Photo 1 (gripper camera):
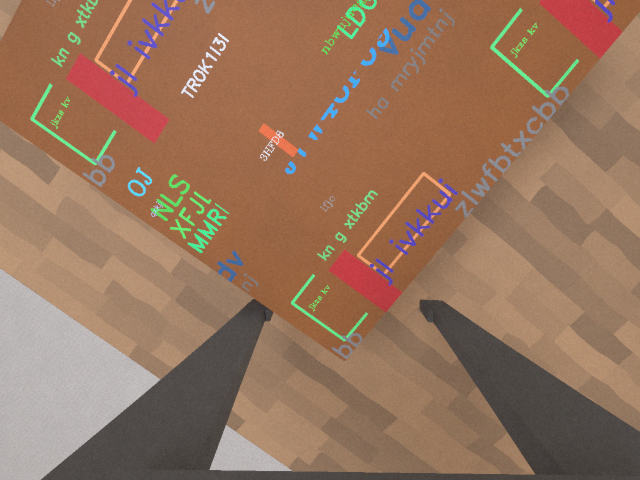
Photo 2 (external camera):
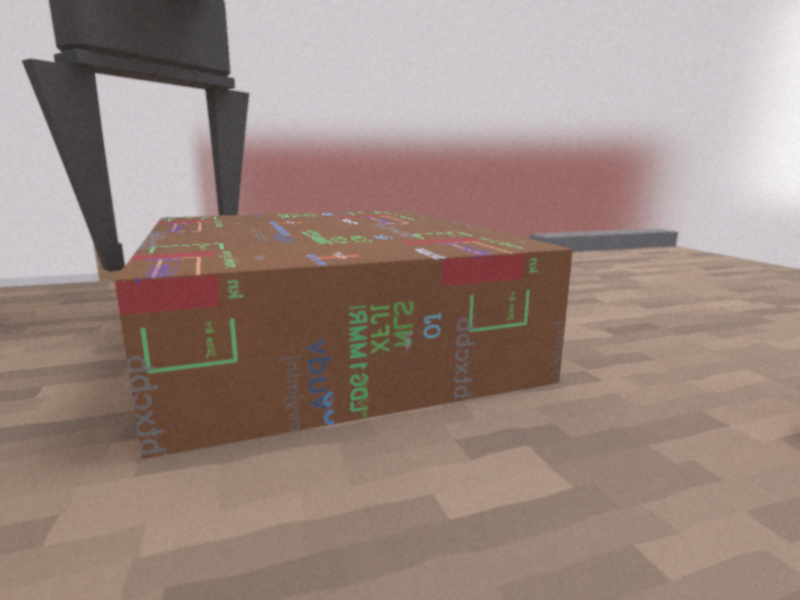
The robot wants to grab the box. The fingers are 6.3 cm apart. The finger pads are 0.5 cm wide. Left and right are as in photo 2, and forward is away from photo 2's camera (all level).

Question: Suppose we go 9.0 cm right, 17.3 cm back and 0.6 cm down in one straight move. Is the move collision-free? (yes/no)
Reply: no
